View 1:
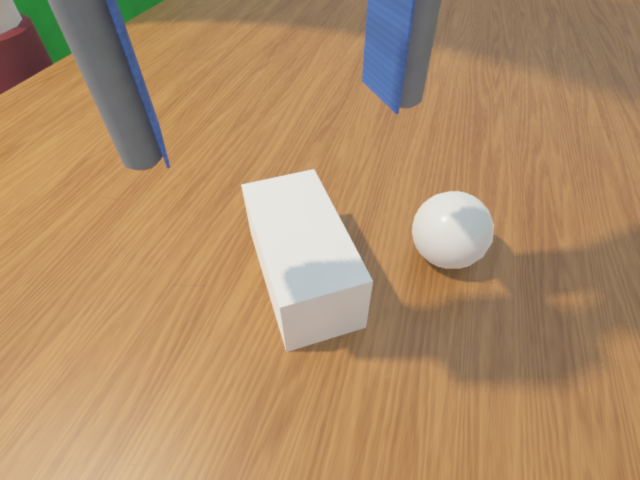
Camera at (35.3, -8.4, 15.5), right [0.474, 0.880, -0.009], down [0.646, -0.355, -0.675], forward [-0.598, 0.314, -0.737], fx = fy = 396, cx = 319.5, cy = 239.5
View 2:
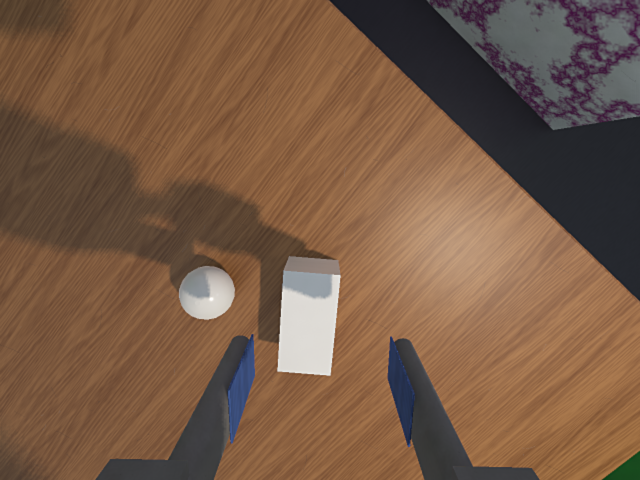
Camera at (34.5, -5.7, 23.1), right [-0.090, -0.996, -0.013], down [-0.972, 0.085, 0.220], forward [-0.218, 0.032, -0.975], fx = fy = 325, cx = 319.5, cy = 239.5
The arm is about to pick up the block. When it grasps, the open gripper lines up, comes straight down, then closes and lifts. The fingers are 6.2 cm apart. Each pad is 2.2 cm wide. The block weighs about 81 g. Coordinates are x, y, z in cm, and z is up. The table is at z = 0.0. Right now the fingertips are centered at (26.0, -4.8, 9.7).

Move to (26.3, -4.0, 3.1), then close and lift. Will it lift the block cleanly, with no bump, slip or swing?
Yes.

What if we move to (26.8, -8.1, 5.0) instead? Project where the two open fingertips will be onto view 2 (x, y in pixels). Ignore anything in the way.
(324, 293) and (429, 295)

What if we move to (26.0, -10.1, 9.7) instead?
(369, 346) and (506, 348)

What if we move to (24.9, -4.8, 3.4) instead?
(276, 316) and (371, 318)

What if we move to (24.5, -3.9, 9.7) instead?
(239, 383) and (371, 386)

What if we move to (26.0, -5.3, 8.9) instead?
(267, 345) and (395, 347)
